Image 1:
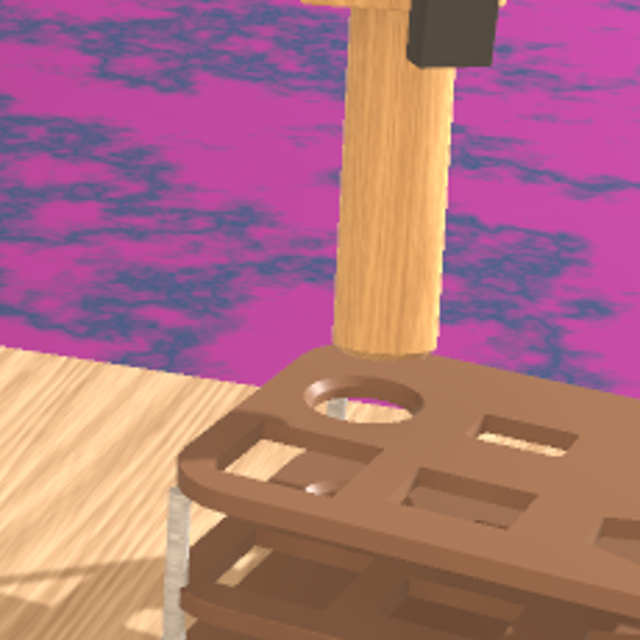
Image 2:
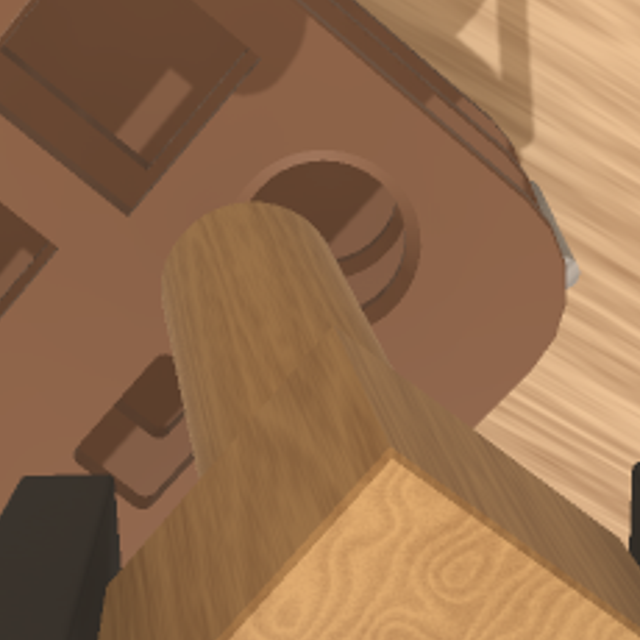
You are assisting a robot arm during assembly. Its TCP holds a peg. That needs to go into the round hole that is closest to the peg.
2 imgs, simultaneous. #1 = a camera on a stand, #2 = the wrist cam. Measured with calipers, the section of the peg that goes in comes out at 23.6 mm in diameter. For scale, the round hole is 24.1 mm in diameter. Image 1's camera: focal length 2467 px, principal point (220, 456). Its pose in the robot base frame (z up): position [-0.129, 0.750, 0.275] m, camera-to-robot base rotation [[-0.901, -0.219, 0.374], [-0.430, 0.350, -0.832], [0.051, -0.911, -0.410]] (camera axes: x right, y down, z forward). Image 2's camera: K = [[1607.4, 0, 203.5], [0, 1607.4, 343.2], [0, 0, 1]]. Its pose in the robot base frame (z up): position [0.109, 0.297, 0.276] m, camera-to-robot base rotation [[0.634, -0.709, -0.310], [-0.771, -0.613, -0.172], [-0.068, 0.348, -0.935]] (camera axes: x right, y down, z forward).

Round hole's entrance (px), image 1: (364, 399)
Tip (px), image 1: (384, 351)
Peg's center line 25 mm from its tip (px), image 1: (390, 242)
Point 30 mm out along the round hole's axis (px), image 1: (374, 277)
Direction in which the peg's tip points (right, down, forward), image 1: [-0.04, 0.97, 0.25]
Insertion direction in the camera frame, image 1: [-0.05, 0.91, 0.41]
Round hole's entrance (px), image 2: (322, 245)
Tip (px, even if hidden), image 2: (247, 281)
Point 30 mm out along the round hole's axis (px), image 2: (322, 315)
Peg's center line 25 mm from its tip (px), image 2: (272, 352)
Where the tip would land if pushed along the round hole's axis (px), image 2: (252, 247)
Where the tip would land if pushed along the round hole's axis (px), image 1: (378, 416)
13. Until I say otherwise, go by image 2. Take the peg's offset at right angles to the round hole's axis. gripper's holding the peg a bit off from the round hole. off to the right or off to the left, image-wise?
to the left
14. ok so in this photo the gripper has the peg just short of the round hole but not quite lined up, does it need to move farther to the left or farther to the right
farther to the right
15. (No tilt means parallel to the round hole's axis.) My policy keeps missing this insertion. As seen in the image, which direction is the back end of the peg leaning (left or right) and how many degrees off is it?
Right, 10 degrees
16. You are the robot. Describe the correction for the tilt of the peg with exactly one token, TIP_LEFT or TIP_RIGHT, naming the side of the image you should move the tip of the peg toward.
TIP_RIGHT
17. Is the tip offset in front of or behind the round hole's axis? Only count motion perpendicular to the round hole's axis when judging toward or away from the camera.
Behind
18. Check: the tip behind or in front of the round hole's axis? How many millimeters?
0.9 mm behind
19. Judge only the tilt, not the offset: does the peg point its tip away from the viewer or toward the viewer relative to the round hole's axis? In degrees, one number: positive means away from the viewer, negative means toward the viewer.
-1
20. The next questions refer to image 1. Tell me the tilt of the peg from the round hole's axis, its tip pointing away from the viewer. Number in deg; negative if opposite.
-10
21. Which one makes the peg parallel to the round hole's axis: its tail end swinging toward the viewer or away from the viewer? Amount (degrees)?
10 degrees toward
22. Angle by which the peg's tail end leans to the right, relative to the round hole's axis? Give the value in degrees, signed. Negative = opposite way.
-1
